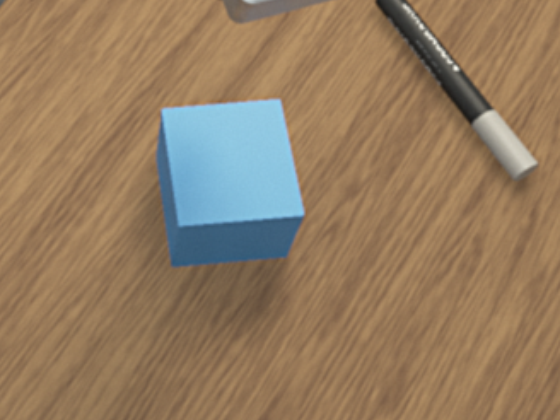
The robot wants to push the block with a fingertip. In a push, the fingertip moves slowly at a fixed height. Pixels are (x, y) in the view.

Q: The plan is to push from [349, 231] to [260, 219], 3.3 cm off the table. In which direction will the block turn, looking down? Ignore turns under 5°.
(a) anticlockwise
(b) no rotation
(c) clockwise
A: c

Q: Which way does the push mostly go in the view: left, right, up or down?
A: left
